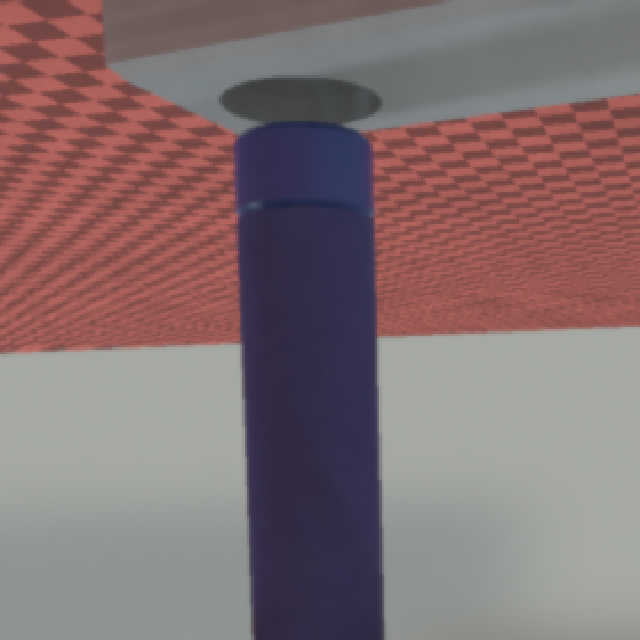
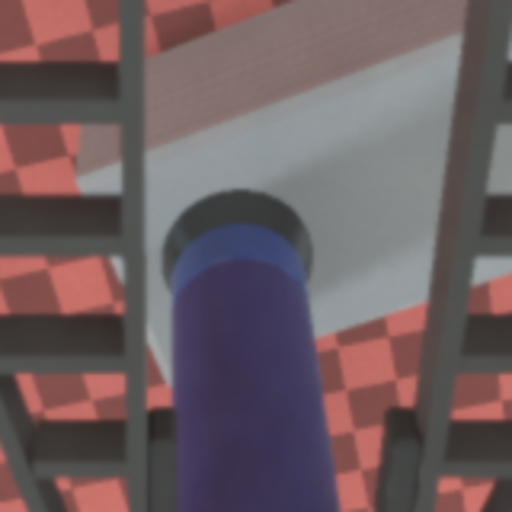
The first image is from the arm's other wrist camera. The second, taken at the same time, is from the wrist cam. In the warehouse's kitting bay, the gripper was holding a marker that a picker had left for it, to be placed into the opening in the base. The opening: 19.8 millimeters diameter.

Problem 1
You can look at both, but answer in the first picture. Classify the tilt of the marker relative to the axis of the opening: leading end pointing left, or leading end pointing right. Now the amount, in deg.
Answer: 0 degrees
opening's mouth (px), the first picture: (301, 103)
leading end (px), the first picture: (303, 139)
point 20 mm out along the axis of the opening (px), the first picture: (306, 270)
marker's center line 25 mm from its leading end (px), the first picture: (309, 343)
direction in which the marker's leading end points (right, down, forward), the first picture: [-0.02, -0.99, -0.11]
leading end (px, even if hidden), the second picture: (237, 283)
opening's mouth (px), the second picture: (237, 261)
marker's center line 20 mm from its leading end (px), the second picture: (244, 365)
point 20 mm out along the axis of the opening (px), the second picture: (243, 341)
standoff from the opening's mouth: 4.0 mm
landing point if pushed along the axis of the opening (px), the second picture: (236, 268)
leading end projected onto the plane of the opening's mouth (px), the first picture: (302, 106)
